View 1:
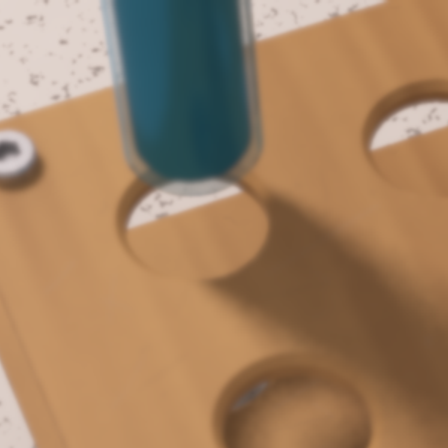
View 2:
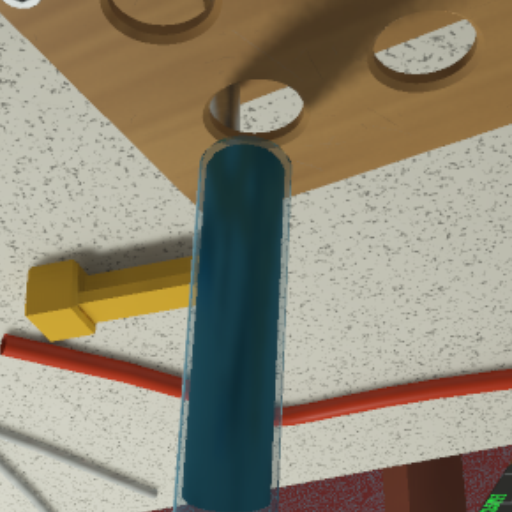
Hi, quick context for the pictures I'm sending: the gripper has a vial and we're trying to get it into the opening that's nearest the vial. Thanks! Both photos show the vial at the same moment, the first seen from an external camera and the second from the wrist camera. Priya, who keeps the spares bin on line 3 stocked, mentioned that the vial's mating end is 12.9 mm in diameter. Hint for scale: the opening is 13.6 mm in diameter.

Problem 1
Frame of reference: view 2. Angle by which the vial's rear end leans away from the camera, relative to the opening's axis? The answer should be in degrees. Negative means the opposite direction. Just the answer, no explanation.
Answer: 2.0
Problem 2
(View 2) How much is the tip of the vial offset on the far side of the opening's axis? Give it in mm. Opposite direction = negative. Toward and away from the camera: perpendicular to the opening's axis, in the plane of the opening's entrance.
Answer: -0.1
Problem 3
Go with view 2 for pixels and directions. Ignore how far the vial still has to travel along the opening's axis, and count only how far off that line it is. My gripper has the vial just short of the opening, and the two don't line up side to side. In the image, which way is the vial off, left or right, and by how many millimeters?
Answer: Left, 1.6 mm
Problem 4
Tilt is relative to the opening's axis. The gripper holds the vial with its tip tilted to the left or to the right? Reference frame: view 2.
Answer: The tip is tilted to the right.
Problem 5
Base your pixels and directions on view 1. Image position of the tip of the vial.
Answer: (194, 150)
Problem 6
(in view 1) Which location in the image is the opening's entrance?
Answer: (196, 217)
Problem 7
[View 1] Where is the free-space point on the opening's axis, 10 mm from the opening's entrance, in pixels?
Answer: (189, 147)
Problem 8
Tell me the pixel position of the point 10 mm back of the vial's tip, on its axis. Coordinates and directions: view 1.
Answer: (184, 70)
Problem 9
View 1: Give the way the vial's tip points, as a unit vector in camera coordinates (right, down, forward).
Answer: [0.02, 0.57, 0.82]
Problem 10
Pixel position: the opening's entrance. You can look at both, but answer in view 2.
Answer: (256, 116)
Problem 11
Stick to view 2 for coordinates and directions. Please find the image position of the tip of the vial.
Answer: (246, 160)
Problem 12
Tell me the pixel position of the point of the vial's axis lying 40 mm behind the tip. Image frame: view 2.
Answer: (230, 426)
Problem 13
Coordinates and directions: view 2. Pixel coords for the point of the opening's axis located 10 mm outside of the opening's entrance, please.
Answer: (257, 174)
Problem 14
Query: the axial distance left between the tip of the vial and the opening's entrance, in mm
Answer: 7.8 mm
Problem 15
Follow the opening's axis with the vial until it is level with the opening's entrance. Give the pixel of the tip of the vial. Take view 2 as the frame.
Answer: (245, 116)
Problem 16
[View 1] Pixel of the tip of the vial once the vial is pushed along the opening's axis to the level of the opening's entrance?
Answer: (199, 204)
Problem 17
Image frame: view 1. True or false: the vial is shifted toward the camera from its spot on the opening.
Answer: False
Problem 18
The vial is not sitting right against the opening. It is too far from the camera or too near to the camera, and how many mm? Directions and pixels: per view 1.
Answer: Too far from the camera, by 1.5 mm.
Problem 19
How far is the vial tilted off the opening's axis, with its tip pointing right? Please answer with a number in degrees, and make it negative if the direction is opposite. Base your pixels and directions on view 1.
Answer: 1.3
